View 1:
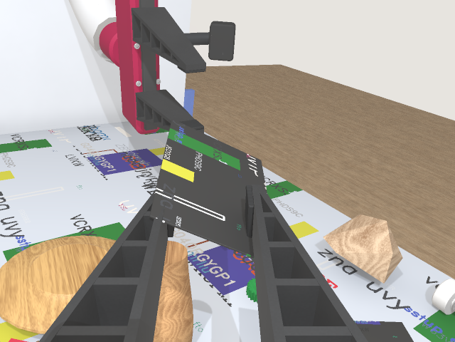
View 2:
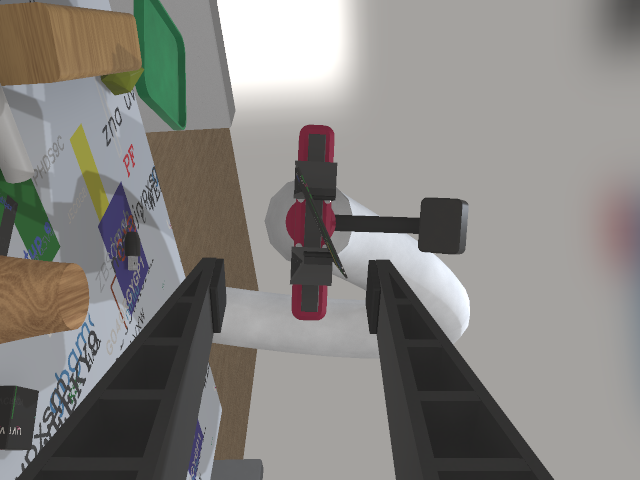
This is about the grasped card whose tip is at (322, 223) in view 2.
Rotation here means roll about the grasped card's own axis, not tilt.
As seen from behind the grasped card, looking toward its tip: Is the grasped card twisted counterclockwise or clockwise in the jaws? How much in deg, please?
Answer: clockwise, 26°

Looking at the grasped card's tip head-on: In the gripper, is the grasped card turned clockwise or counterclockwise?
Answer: counterclockwise

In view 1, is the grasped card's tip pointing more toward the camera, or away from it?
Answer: away
